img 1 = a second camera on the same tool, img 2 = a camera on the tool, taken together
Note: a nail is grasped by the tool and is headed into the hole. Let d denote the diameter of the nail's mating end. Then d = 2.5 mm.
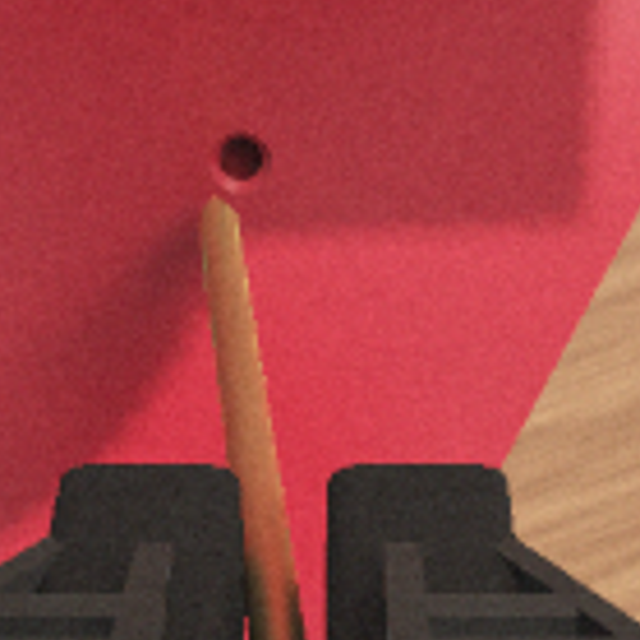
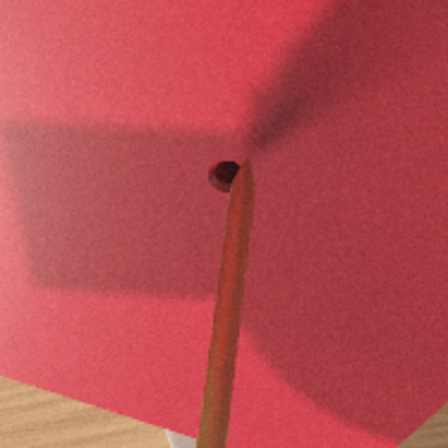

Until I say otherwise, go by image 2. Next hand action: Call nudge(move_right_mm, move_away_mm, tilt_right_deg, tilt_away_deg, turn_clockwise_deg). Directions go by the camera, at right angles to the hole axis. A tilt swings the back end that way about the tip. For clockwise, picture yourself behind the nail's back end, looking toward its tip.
nudge(-1.7, 2.3, 2, -1, 0)
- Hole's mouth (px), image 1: [240, 162]
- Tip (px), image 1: [214, 198]
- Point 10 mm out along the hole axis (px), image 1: [247, 229]
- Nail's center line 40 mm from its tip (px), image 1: [262, 533]
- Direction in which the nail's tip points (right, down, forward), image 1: [-0.12, -0.57, 0.82]
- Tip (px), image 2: [247, 159]
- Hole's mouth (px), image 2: [228, 176]
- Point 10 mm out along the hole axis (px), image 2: [221, 249]
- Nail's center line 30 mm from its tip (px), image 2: [215, 411]
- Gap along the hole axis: 0 mm
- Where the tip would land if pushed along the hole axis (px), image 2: [247, 158]
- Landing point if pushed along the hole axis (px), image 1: [214, 197]
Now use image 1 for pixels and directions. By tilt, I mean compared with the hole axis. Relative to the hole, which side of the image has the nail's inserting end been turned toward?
Left
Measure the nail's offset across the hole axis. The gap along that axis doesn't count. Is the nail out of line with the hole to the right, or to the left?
left
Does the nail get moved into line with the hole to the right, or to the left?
right
